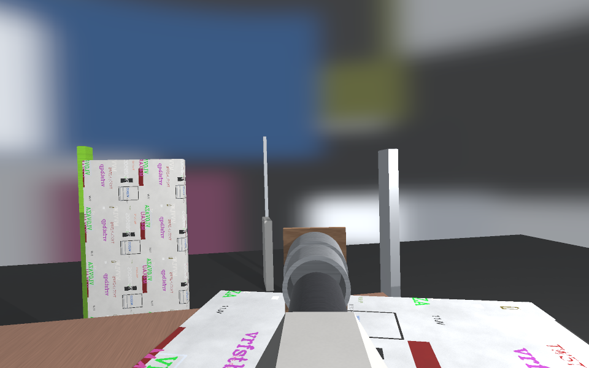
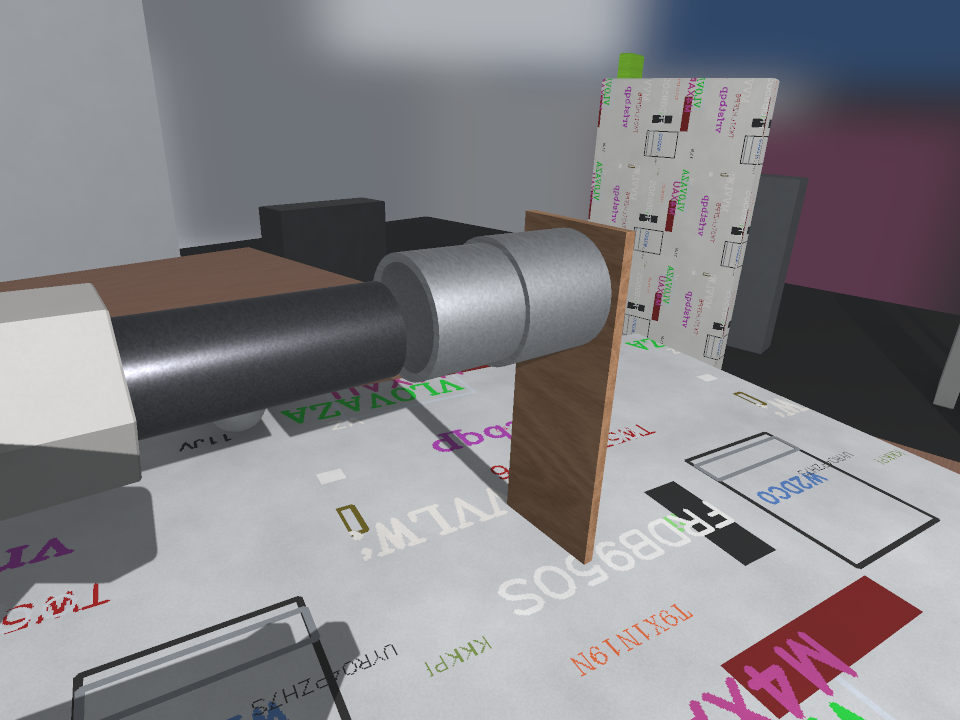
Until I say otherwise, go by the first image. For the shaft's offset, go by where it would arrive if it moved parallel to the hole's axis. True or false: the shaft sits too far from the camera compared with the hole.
True
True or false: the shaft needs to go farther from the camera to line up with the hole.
False
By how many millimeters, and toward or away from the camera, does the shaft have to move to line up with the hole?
2.0 mm toward the camera.
